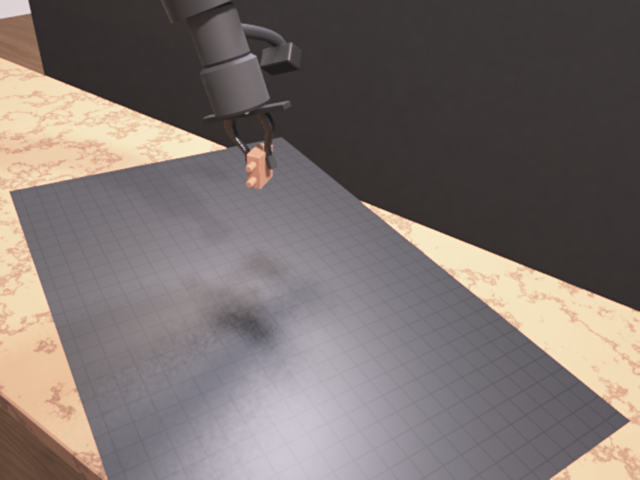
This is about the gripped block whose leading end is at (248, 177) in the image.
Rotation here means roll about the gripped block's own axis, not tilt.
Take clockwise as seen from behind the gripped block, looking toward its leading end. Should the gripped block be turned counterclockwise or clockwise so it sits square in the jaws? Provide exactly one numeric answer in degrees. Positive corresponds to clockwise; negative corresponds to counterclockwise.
24
